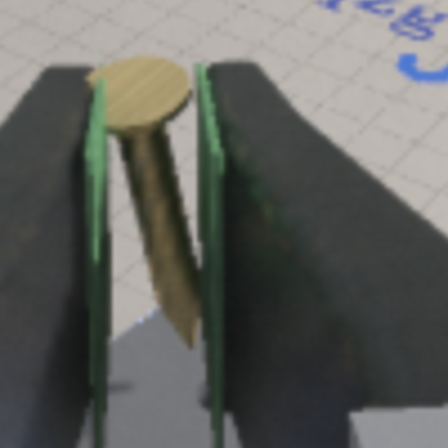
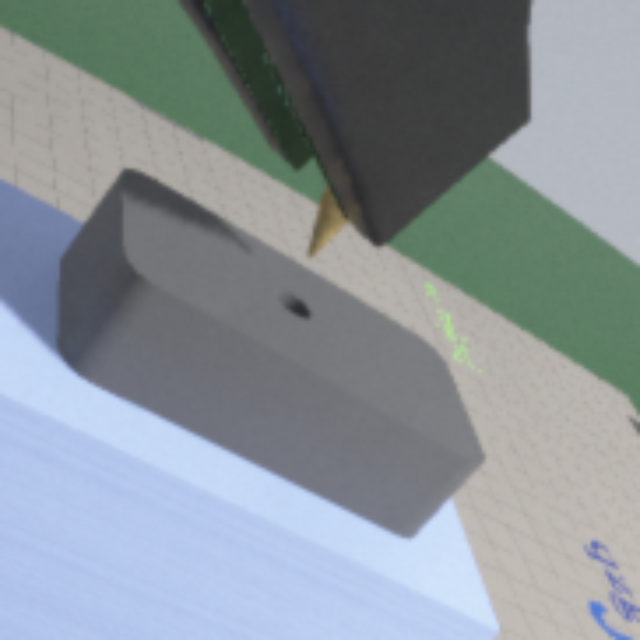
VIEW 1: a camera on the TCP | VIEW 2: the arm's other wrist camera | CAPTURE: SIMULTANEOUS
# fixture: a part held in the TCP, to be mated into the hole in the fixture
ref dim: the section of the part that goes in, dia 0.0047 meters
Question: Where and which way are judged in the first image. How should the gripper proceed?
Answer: Tilt the part's back end 11 degrees right and 2 degrees away from the camera, pivoting on its bottom. Shift the part 3.2 mm right and 2.0 mm toward the camera. Then push it straight in.
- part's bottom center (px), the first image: (191, 347)
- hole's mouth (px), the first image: (222, 394)
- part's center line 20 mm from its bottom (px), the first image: (156, 195)
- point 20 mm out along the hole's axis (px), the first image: (230, 241)
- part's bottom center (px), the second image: (309, 257)
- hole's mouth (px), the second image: (292, 303)
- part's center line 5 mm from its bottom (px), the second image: (330, 220)
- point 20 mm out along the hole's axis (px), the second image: (403, 172)
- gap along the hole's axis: 4.5 mm
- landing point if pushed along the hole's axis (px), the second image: (285, 286)
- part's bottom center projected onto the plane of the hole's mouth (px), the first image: (190, 380)
